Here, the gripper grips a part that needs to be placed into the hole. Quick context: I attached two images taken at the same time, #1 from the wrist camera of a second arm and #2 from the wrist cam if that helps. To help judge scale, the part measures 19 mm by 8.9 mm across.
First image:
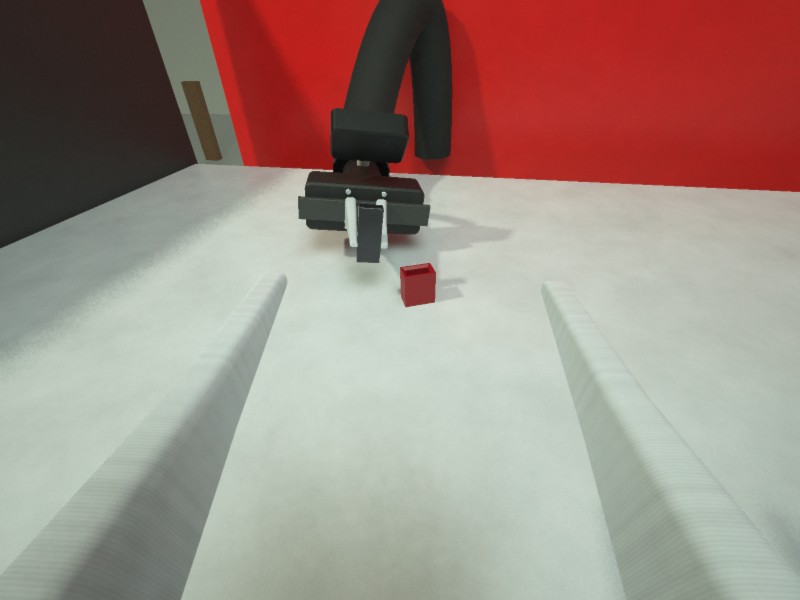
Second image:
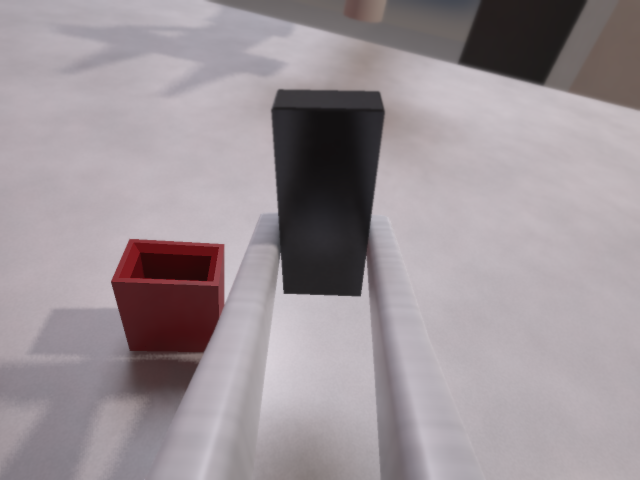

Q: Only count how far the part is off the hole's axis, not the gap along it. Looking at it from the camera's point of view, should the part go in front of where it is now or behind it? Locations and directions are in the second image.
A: behind

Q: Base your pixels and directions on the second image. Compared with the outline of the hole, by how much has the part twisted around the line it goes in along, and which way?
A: Clockwise, 7°.

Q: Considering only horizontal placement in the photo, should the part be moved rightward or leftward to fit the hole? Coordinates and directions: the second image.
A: It should be moved leftward.

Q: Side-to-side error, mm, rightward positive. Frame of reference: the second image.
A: 39.7 mm

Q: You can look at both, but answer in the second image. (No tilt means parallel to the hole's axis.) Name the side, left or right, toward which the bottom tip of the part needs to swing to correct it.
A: left

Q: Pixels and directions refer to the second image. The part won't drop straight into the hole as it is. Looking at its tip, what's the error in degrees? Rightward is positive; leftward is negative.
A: +8°
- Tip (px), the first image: (367, 260)
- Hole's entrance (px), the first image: (417, 269)
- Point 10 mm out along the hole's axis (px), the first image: (417, 259)
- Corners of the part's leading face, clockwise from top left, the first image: (356, 257), (378, 258), (379, 263), (356, 262)
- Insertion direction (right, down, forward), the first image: [0.03, 0.81, 0.59]
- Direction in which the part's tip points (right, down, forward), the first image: [-0.11, 0.83, 0.55]
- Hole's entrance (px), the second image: (172, 261)
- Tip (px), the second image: (322, 282)
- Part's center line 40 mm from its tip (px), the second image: (327, 137)
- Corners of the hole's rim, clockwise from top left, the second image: (138, 247), (211, 251), (206, 276), (128, 272)
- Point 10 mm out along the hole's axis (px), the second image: (168, 233)
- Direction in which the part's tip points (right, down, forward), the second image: [0.00, 0.76, 0.65]
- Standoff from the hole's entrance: 8.2 mm
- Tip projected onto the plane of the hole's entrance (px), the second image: (317, 303)
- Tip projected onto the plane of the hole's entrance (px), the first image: (368, 268)

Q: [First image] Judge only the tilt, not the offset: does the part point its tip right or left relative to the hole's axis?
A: Left
